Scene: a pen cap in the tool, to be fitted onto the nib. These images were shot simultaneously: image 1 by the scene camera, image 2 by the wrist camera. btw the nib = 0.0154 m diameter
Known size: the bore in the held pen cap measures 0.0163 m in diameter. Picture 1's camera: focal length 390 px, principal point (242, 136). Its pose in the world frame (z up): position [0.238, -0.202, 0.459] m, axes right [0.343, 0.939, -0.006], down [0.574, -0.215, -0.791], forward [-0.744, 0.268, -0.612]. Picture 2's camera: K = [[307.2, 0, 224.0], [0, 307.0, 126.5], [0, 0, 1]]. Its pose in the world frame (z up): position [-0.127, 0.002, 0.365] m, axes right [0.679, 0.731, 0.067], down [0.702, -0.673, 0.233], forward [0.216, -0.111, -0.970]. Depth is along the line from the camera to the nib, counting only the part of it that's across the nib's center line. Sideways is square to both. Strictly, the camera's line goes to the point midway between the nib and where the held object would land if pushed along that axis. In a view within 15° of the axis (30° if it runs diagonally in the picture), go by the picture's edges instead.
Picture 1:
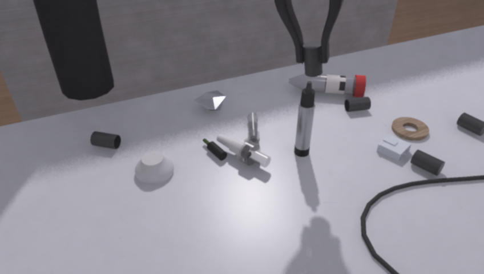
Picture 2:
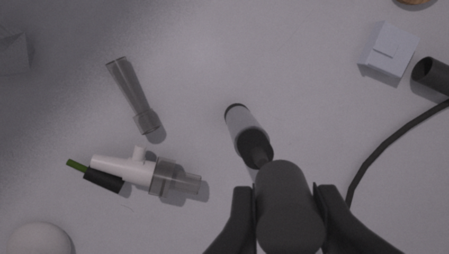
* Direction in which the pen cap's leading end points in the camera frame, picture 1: [0.16, 0.80, 0.58]
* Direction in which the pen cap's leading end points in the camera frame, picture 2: [0.09, -0.26, 0.96]
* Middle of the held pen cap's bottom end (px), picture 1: (313, 73)
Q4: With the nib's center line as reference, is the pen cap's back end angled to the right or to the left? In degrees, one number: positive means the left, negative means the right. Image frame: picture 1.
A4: +9
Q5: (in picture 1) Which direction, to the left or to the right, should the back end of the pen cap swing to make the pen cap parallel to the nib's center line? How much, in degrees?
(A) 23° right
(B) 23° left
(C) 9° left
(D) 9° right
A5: D
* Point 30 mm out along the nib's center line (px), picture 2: (281, 198)
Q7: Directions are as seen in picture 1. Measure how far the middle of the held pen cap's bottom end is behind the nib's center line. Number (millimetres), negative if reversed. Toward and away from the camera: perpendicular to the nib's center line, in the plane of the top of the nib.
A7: -3.2
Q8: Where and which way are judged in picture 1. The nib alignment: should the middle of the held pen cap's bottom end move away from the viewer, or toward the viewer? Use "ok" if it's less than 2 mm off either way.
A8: Away
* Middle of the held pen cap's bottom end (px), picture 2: (279, 182)
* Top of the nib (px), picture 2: (263, 163)
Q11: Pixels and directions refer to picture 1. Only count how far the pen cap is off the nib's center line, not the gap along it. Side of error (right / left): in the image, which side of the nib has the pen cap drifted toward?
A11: Right
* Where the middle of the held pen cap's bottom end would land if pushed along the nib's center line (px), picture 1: (312, 83)
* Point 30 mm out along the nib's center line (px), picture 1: (312, 56)
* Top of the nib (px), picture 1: (309, 82)
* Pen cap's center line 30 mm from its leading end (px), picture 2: (289, 231)
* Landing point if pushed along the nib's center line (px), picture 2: (272, 169)
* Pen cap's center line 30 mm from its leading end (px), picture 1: (312, 45)
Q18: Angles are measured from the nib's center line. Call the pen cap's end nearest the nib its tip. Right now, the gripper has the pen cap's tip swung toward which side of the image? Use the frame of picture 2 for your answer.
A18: Right
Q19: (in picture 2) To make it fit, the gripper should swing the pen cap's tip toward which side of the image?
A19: Left
